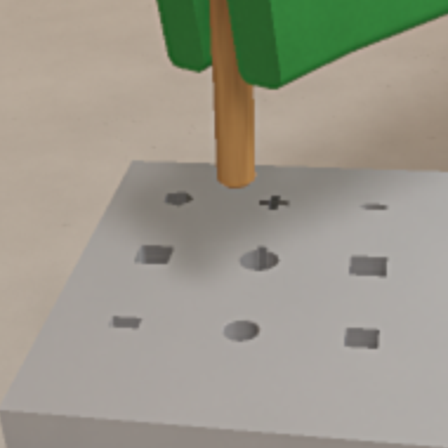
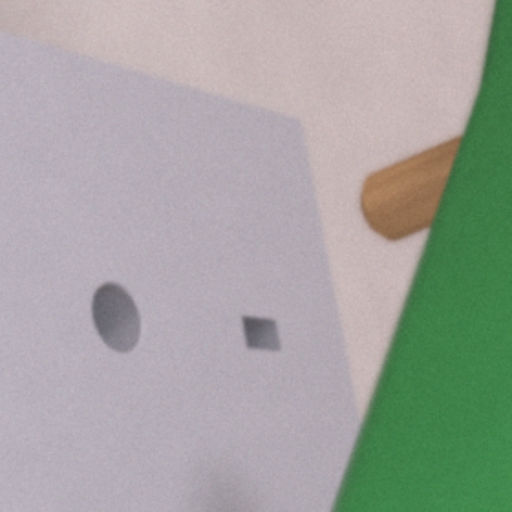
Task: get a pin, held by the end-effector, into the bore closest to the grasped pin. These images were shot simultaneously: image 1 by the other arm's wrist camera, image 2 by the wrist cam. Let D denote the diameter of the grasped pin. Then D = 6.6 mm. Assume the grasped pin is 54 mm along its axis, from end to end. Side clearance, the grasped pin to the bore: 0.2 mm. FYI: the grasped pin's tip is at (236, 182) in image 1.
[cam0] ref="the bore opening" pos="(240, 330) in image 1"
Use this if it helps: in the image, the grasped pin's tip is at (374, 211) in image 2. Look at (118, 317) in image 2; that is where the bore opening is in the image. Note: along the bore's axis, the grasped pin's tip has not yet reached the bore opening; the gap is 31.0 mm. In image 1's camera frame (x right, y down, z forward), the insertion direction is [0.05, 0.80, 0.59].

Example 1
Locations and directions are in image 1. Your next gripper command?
It's lined up and straight, so push it straight in.
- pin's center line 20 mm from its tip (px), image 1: (232, 69)
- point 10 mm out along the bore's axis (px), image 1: (239, 285)
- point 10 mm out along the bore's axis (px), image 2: (197, 284)
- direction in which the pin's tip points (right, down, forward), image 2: [-0.84, 0.39, 0.36]
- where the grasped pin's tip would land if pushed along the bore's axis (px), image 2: (118, 318)
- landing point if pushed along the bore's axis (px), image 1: (241, 329)

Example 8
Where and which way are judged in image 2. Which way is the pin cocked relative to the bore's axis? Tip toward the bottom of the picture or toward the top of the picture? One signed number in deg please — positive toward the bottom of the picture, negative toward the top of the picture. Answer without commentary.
0.3
